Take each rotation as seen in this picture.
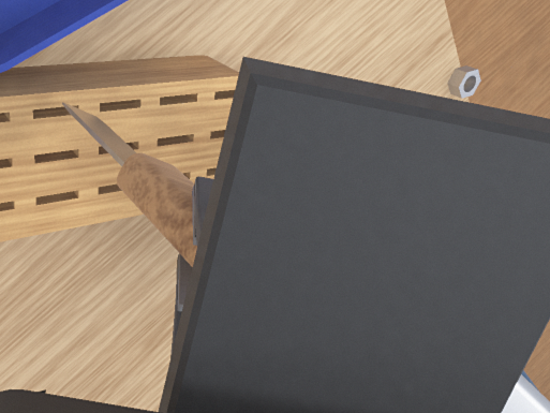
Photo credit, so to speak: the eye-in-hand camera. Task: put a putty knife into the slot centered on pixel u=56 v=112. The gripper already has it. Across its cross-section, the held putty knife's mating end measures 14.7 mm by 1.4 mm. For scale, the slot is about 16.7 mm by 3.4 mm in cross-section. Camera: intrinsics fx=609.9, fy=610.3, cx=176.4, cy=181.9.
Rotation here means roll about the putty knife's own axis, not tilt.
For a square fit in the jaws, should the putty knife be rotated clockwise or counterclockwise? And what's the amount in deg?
counterclockwise, 21°

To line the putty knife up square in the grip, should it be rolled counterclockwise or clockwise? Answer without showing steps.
counterclockwise
